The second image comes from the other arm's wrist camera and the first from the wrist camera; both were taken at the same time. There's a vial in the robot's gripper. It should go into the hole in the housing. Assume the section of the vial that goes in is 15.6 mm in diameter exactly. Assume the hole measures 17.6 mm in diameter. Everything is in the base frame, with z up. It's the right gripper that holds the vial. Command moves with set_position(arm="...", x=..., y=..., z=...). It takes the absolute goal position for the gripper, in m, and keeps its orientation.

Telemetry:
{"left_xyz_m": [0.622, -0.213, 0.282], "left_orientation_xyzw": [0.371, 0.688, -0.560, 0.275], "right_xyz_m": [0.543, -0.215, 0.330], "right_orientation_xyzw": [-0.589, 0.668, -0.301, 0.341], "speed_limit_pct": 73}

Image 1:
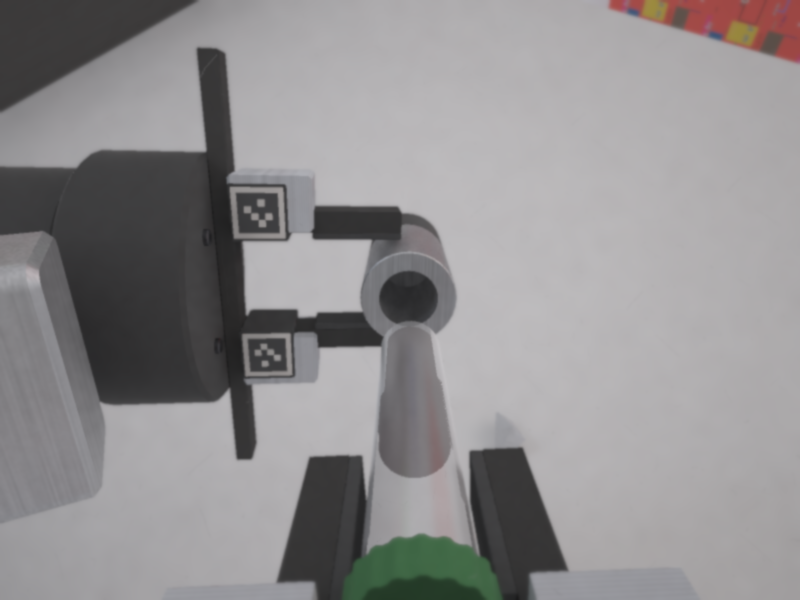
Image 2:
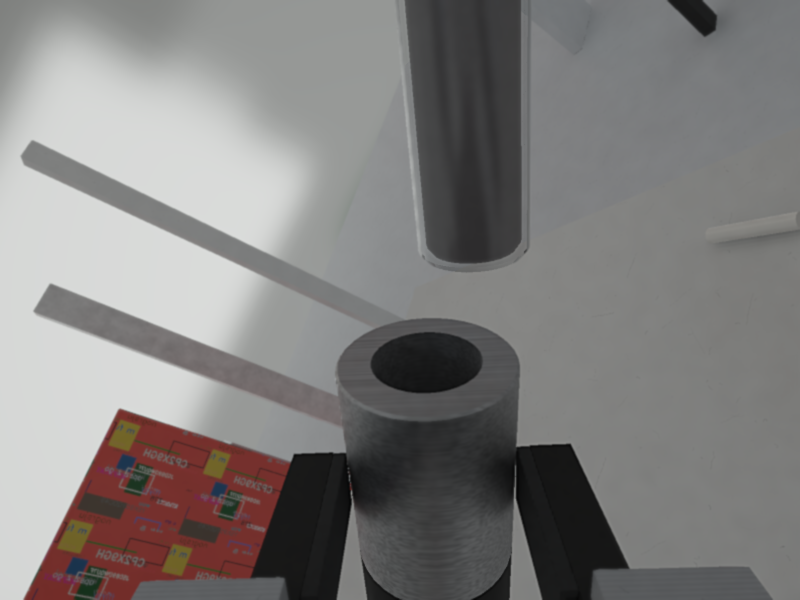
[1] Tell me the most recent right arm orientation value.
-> [-0.589, 0.668, -0.301, 0.341]
